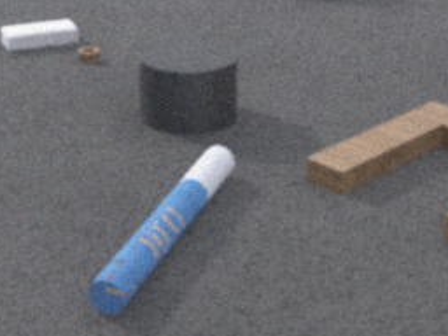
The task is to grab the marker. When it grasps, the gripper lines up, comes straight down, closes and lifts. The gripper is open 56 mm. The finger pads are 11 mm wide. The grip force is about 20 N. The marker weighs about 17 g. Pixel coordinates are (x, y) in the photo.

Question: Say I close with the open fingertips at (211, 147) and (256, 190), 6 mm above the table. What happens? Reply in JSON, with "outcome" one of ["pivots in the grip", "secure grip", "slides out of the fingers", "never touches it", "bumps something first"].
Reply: {"outcome": "slides out of the fingers"}
